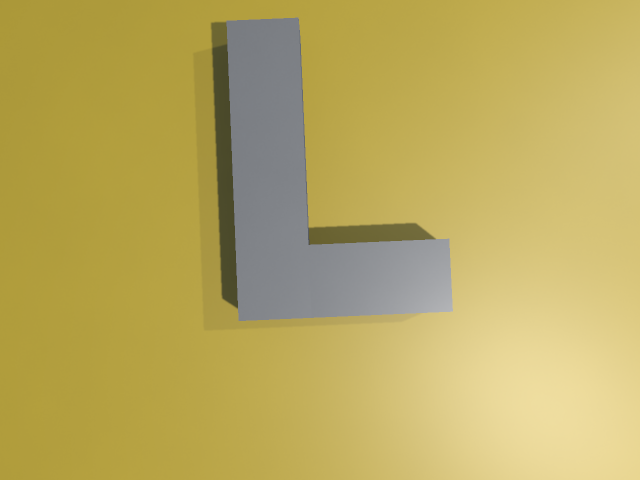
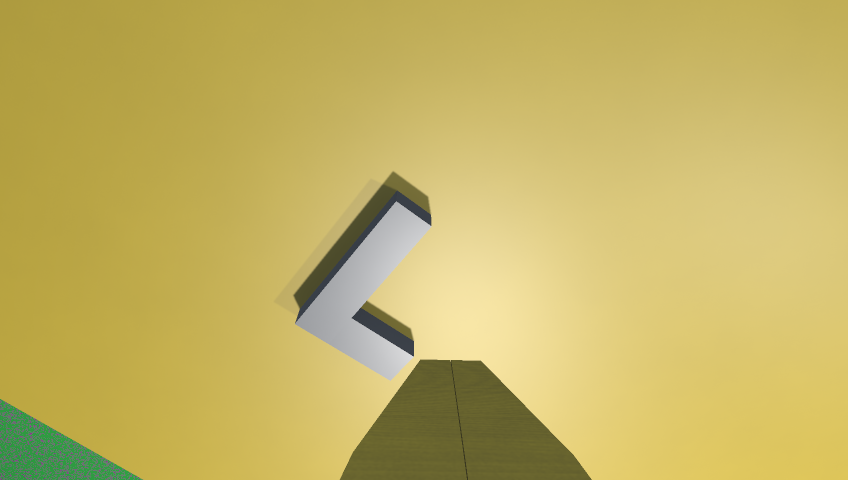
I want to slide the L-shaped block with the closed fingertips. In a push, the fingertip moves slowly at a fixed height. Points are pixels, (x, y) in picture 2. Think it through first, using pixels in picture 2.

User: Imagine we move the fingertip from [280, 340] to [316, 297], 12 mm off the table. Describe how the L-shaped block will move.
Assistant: Center of mass: [365, 294]
Looking along the push, its line passes 24 mm left of the center of mass.
Pushing on the left turns it clockwise.
Answer: It slides, and turns clockwise by about 20° (seen from above).
